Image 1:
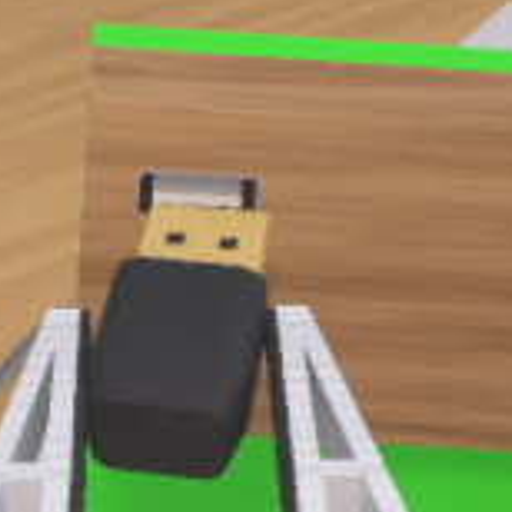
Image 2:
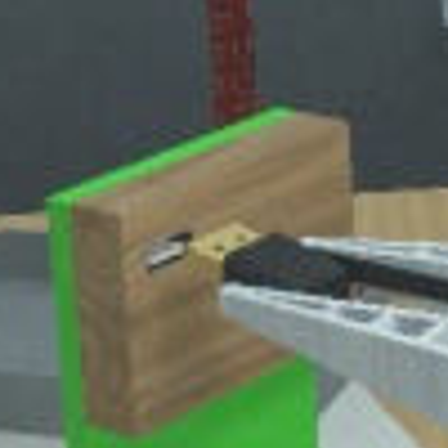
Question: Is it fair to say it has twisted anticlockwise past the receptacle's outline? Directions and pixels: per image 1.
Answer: Yes
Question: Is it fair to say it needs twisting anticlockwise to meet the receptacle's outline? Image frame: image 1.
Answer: No
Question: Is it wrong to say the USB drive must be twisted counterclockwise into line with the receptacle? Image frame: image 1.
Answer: Yes
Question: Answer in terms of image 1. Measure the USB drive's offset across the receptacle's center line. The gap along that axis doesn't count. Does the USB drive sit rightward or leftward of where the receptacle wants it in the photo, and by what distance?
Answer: Rightward, 1.2 mm
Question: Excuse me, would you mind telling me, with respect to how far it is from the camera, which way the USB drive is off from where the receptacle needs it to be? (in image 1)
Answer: Too near the camera
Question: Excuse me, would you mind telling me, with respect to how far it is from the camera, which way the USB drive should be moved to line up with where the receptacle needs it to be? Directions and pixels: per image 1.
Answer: Farther from the camera
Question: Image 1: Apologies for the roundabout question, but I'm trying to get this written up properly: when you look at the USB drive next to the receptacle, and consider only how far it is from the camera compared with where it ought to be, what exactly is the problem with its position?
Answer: It's too close to the camera
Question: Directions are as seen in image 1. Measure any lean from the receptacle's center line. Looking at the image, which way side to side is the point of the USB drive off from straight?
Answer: Right
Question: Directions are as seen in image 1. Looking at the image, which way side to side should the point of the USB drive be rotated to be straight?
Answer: Left
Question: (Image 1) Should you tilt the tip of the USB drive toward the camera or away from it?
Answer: away
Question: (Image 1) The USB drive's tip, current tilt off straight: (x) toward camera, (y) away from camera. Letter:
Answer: x
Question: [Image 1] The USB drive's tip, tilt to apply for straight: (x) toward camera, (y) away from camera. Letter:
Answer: y
